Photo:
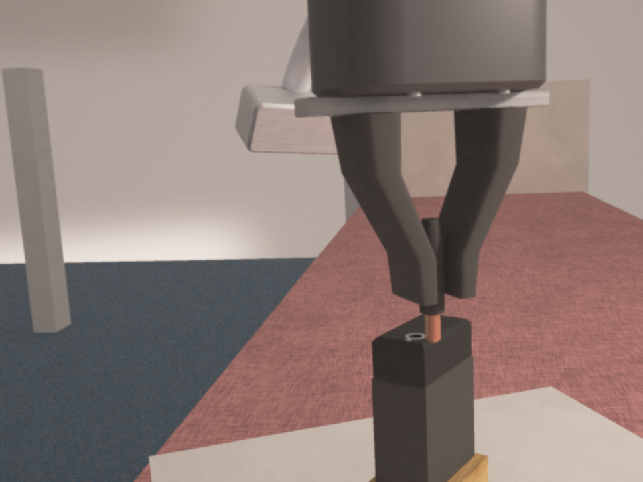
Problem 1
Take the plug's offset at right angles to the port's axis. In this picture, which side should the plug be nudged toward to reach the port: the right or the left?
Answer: It should be nudged toward the left.
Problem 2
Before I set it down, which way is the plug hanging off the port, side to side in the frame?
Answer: Right
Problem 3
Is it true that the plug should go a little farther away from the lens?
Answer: Yes
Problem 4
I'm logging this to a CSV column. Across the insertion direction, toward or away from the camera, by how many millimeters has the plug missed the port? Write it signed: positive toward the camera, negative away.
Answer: 21
